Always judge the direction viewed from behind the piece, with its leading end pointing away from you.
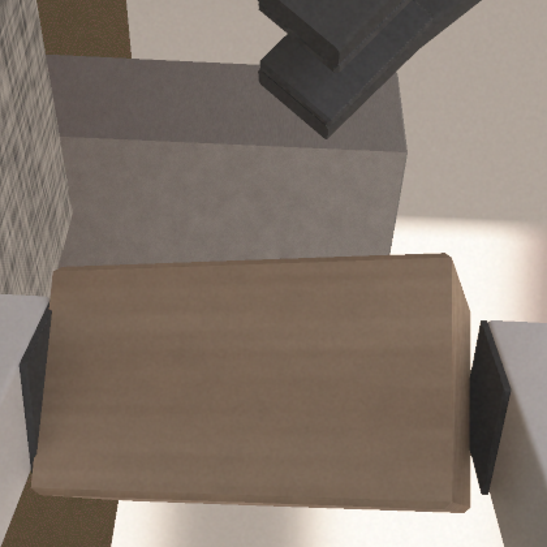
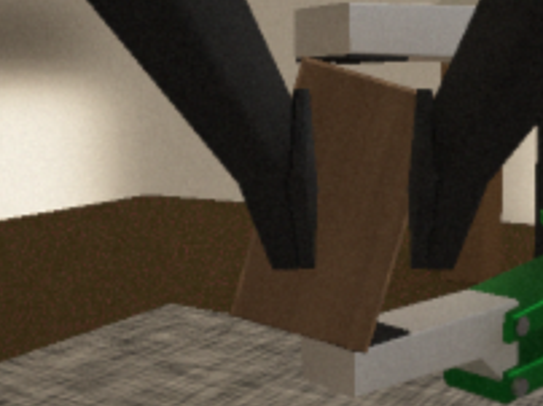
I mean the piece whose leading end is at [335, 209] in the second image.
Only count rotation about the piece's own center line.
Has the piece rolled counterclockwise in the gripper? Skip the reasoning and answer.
Yes

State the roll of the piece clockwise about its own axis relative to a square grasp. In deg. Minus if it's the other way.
-17.2

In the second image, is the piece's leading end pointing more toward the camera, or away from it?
Toward
